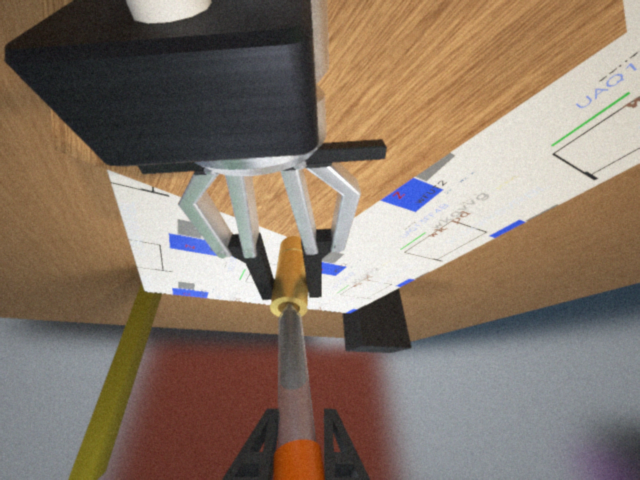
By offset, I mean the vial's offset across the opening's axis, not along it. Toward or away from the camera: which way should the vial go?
Away from the camera
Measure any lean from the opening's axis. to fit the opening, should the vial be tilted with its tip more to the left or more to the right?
right
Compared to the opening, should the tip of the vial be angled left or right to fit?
Right.
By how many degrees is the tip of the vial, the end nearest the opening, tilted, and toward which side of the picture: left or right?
5° to the left
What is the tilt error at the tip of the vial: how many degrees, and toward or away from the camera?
17° away from the camera
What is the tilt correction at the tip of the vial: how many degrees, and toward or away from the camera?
17° toward the camera
